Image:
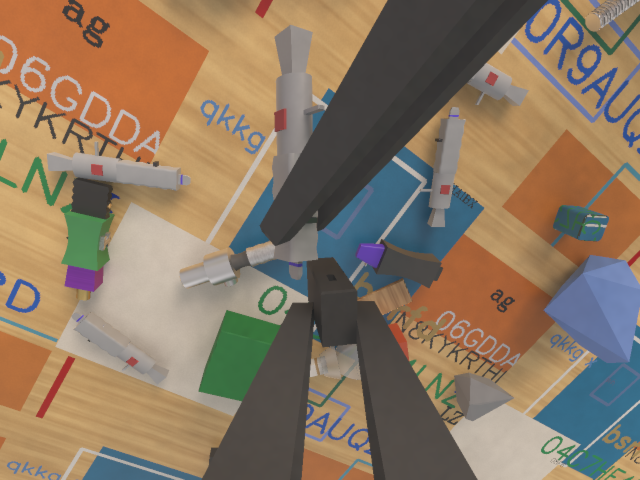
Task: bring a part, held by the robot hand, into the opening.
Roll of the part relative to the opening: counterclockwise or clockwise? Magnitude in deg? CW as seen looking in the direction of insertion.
counterclockwise, 27.3°

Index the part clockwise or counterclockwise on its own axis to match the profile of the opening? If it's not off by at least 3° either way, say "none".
clockwise

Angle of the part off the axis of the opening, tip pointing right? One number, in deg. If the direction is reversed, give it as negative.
-2.0

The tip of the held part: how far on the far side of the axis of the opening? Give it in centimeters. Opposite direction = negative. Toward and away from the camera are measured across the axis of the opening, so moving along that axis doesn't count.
-0.07

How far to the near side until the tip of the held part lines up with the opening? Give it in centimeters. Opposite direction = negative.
-0.07

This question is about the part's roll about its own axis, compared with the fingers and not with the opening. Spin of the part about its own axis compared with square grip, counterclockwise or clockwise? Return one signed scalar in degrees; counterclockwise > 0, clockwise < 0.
-24.1

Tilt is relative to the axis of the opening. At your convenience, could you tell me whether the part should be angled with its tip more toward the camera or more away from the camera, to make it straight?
Away

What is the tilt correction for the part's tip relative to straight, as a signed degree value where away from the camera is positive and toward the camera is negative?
+7.0°
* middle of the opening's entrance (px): (331, 277)
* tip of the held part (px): (295, 278)
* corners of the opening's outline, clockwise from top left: (326, 274), (333, 274), (337, 280), (329, 281)
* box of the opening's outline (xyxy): [326, 274, 337, 281]
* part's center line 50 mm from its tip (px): (293, 99)
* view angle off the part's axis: 78.1°

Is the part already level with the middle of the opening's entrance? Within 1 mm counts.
yes
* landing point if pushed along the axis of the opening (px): (295, 279)
